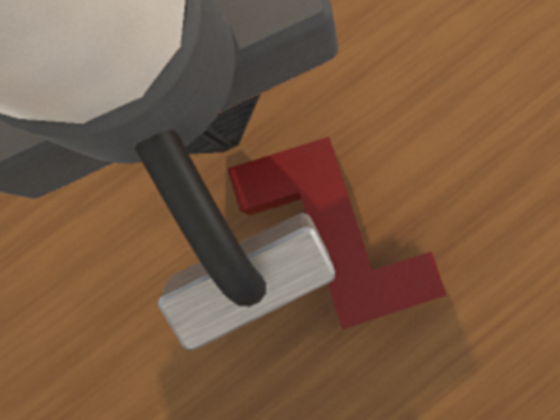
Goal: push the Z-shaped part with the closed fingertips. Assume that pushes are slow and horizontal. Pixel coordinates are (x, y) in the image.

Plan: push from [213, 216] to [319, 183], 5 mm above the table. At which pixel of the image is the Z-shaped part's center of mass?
[336, 232]

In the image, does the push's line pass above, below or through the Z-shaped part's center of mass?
Above it

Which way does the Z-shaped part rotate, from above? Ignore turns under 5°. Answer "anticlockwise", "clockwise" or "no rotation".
clockwise
